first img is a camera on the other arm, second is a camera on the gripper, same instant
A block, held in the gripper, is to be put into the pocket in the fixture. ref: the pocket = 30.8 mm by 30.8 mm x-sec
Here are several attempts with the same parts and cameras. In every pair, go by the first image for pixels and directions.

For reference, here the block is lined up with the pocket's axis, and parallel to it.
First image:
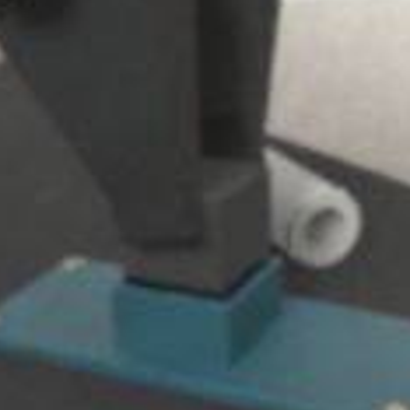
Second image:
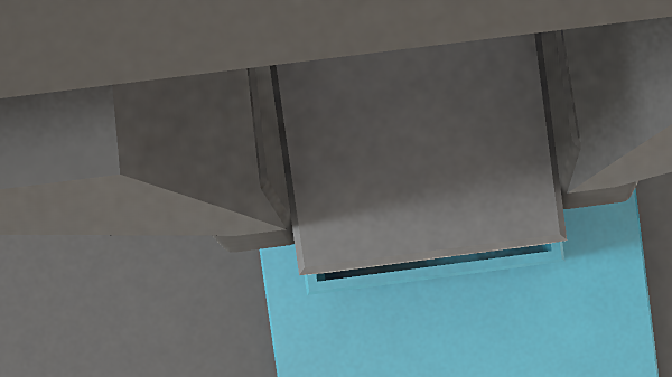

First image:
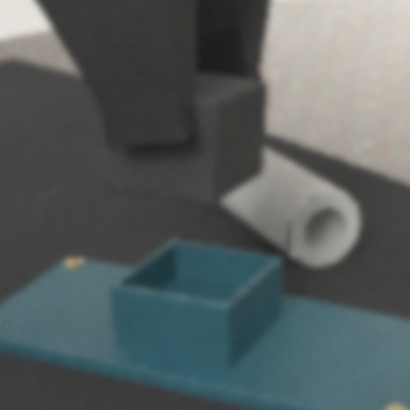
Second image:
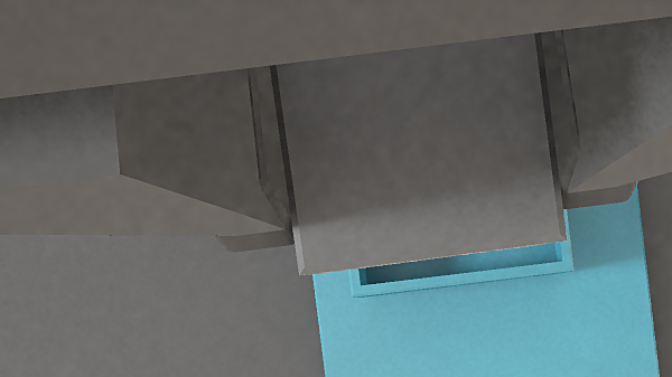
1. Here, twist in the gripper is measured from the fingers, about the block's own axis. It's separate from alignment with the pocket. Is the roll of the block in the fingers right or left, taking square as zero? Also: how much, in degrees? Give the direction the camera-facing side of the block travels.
0°
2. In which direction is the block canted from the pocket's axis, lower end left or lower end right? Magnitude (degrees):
3° left
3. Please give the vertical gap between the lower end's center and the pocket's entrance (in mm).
25.8

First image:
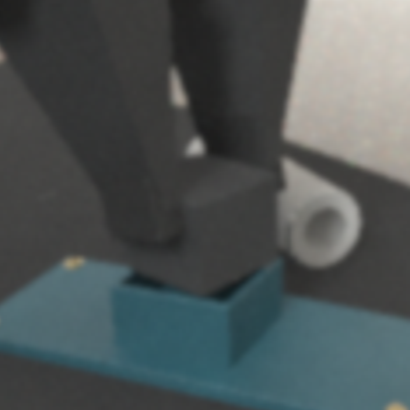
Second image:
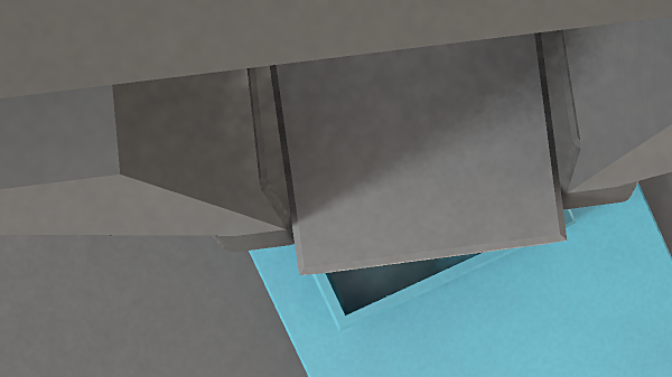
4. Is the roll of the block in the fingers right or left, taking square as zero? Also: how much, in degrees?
0°
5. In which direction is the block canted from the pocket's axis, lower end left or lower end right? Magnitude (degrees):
1° right
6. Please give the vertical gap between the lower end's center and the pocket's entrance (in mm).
0.8
